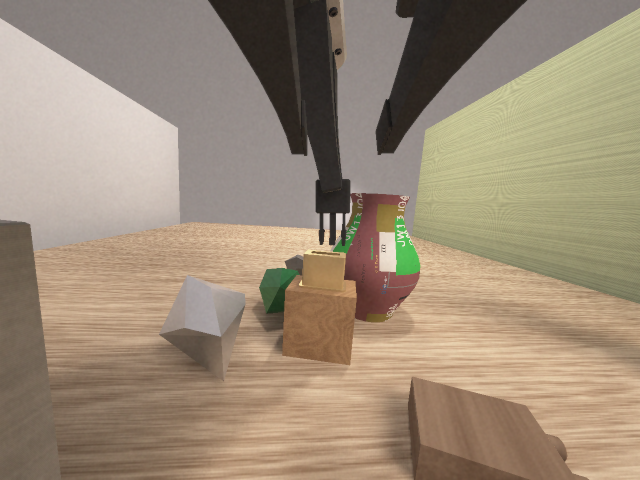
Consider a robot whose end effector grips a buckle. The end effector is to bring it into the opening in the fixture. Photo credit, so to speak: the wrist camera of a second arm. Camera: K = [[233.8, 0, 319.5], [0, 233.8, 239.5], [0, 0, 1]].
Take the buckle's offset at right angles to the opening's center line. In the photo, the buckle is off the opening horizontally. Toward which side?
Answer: The right side
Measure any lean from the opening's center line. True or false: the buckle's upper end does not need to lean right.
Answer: false
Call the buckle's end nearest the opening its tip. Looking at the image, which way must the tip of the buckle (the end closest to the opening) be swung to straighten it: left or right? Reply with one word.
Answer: left
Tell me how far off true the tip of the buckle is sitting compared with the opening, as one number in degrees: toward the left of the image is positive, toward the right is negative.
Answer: -4°
